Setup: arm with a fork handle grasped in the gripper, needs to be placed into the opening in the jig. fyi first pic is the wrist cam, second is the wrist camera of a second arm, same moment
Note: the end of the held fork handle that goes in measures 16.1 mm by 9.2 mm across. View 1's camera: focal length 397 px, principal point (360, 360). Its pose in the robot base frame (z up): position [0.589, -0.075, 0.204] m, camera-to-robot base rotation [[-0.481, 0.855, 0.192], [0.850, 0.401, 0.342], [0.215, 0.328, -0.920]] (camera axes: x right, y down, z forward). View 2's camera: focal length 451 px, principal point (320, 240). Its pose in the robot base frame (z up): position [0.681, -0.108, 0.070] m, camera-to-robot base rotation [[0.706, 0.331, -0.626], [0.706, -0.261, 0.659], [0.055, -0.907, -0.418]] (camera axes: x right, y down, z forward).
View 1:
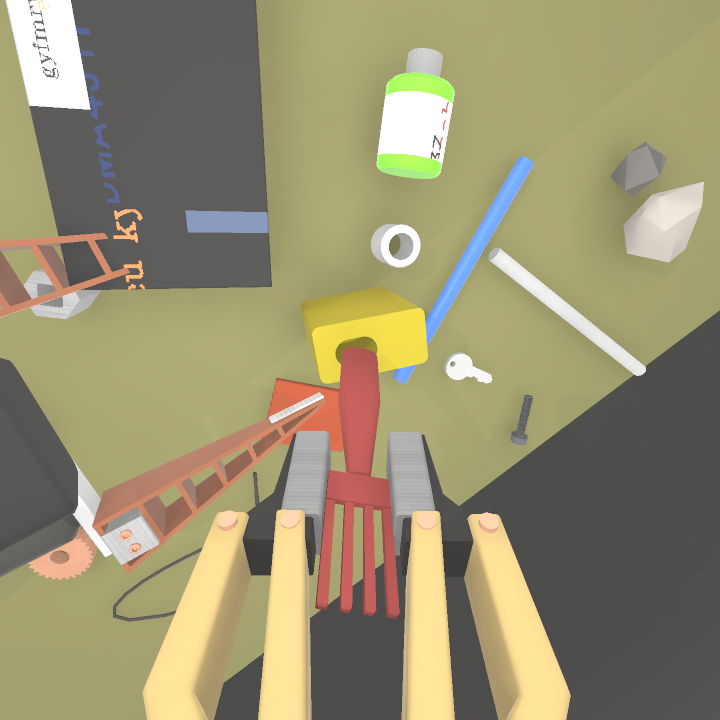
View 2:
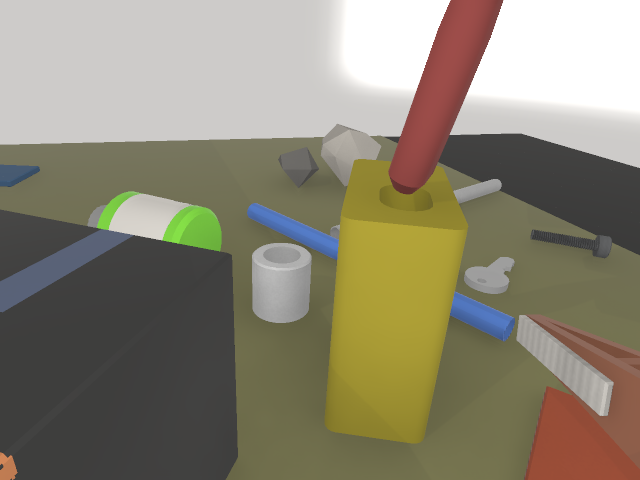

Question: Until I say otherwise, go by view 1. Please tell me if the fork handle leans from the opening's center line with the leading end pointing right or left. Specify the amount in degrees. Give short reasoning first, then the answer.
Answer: Leading end at (359, 352)
50 mm back along its center line: (359, 426)
If it were straight, that would be at (391, 398)
The difference has a component of 30.3 px left
At about 2.84 px/mm, that's 30.3 / 2.84 = 10.7 mm
Its rear end leans asin(10.7 / 50) = 12° that way, so its leading end points right
=> 12° right

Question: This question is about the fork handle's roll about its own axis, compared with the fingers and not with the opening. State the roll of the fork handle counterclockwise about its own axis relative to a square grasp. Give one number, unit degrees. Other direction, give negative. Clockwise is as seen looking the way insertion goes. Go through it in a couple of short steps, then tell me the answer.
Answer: Across its leading end, its midline runs from (349, 350) to (369, 354)
Square in the fingers, that would run from (349, 352) to (370, 352)
So it's rolled about 12° clockwise
=> -12

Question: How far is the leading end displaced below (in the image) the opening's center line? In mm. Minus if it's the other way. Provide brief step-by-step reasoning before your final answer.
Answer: Leading end at (359, 352), opening at (356, 351)
Gap along the axis ≈ 3.0 mm
Pushed straight in, it lands at (358, 350)
Its miss has a component of 0.6 px up in the image
Scale that way ≈ 2.06 px/mm
Offset = 0.6 / 2.06 = 0.3 mm
=> -0.3

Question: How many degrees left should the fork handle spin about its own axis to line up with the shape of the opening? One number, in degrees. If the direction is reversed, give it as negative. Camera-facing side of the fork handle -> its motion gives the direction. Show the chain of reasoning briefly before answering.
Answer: Across its leading end, its midline runs from (349, 350) to (369, 354)
Matched to the opening, that would run from (349, 353) to (370, 351)
So it's rolled about 20° right
=> +20

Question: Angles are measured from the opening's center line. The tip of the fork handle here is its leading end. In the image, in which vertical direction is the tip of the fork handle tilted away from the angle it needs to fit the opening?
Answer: Up

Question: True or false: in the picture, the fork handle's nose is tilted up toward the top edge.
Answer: True

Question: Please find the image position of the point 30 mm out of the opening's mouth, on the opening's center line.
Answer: (372, 375)

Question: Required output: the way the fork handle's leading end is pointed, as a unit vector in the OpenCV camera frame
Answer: [0.00, -0.53, 0.85]

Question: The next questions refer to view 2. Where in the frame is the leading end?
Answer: (406, 184)

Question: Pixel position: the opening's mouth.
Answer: (405, 196)

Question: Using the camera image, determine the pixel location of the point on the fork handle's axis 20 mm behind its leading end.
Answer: (435, 109)

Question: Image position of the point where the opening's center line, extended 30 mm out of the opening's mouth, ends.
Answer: (423, 68)

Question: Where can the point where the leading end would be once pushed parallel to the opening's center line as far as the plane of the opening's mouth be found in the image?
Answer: (404, 195)

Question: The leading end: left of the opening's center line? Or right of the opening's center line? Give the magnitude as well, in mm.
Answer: 0.2 mm left
